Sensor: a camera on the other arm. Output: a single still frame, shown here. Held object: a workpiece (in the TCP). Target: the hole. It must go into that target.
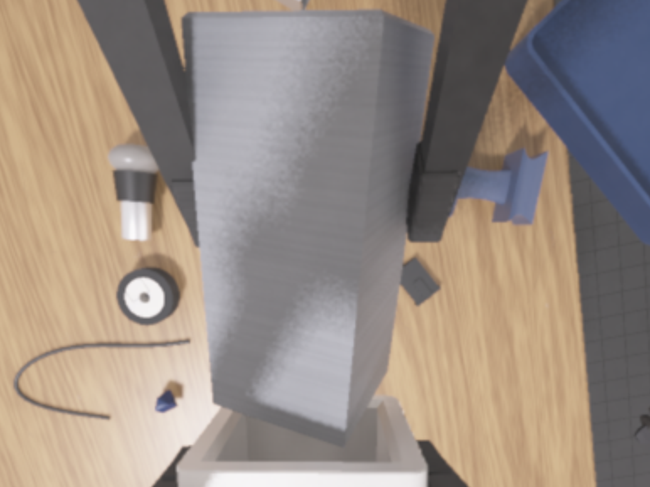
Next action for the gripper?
Swing the workpiece's back end 3° left and 19° away from the camera, pivoting on its tip. Turn it 21° counterclockwise, as seen from its back end. Move the workpiece 6 mm towards the camera. Then slide it straight in.
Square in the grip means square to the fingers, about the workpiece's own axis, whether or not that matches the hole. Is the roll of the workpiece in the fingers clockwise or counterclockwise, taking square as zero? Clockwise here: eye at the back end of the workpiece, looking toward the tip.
clockwise
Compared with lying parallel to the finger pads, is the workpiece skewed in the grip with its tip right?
no
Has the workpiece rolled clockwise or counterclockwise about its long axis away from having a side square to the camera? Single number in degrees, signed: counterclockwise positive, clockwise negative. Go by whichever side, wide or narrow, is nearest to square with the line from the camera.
-24
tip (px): (305, 389)
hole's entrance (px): (306, 425)
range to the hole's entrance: 12.6 cm
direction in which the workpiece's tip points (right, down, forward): [-0.03, 0.87, 0.49]
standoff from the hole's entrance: 8 mm
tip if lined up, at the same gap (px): (305, 395)
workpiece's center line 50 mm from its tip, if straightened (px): (301, 198)
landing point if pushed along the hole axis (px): (306, 418)
